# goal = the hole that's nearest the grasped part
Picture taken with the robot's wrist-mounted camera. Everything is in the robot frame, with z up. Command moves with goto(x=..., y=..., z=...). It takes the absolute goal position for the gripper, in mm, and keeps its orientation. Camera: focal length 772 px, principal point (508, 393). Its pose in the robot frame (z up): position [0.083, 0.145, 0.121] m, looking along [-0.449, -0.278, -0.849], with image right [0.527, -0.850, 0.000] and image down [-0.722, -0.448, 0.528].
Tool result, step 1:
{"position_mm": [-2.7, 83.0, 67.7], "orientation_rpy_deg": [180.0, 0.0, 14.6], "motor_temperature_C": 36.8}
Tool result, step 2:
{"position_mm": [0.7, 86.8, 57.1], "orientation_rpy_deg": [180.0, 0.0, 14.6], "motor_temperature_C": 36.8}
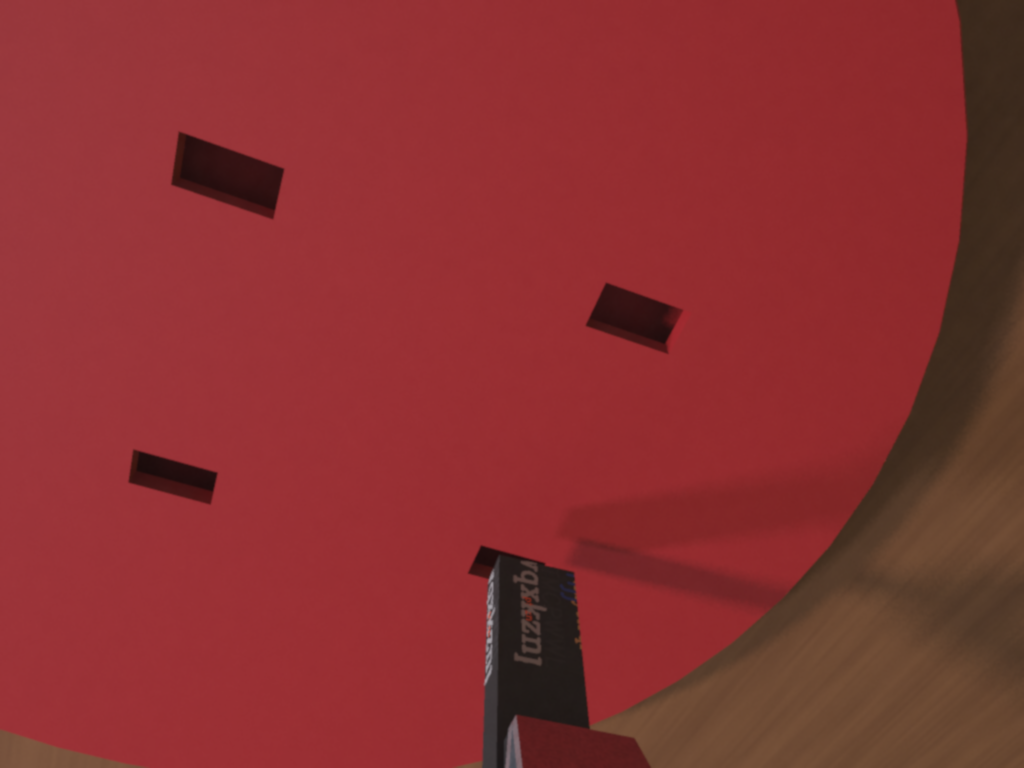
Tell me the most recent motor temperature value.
36.8 C
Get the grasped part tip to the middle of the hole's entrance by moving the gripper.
goto(x=-7.3, y=86.1, z=47.8)
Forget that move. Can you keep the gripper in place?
goto(x=0.7, y=86.8, z=57.1)
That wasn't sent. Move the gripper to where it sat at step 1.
goto(x=-2.7, y=83.0, z=67.7)
